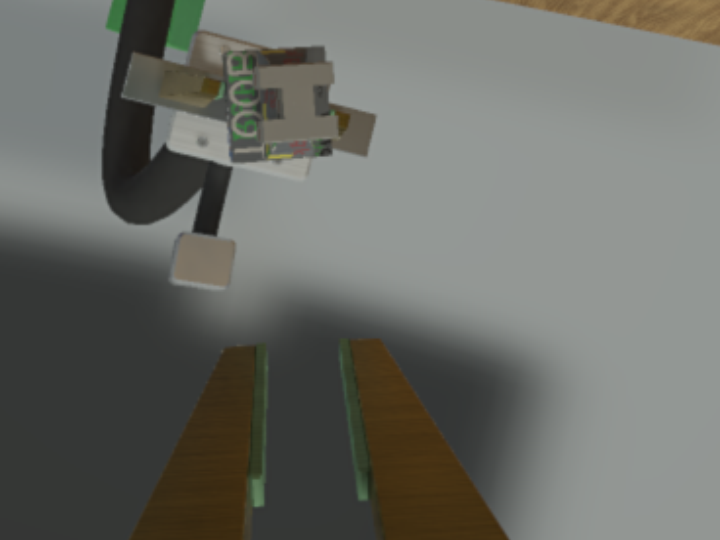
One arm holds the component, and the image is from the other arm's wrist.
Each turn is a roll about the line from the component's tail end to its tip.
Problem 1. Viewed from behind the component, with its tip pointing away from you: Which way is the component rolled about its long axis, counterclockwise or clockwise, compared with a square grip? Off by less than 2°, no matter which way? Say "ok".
clockwise

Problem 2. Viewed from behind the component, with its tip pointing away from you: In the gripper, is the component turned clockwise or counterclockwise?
clockwise

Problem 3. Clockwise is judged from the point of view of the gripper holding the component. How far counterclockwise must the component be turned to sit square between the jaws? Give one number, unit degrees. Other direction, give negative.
18

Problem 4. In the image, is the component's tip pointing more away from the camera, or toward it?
toward
